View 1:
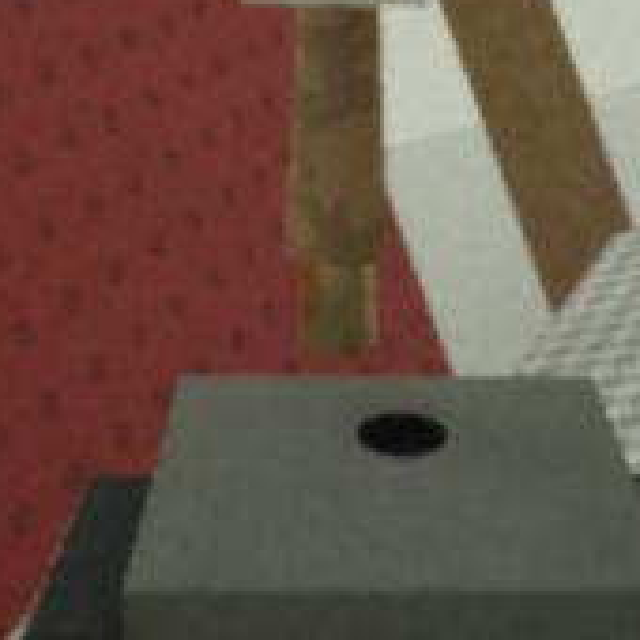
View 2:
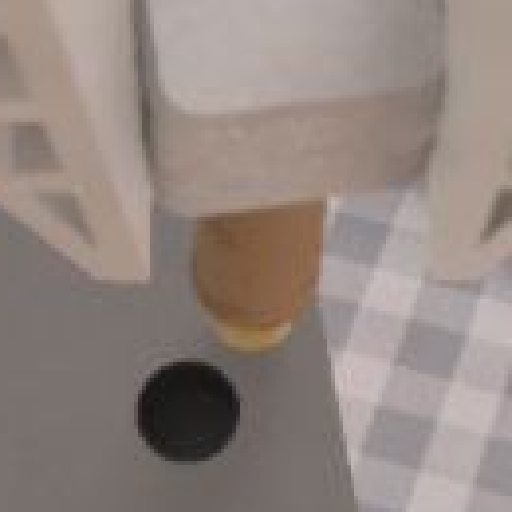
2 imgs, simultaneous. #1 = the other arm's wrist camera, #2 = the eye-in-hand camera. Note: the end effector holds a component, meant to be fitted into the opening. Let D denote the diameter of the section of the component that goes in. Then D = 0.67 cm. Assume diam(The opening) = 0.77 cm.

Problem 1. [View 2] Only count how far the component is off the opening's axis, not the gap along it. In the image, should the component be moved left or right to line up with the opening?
Left
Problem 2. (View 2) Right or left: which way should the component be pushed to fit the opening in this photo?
It should be pushed to the left.
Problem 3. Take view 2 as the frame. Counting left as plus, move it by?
5 mm
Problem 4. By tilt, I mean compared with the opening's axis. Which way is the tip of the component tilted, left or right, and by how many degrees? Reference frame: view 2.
Left, 4 degrees
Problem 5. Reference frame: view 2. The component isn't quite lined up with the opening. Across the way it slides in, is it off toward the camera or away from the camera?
away
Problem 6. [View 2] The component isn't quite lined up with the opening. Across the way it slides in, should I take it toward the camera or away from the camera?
toward
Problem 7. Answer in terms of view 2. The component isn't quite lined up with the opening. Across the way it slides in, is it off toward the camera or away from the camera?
away
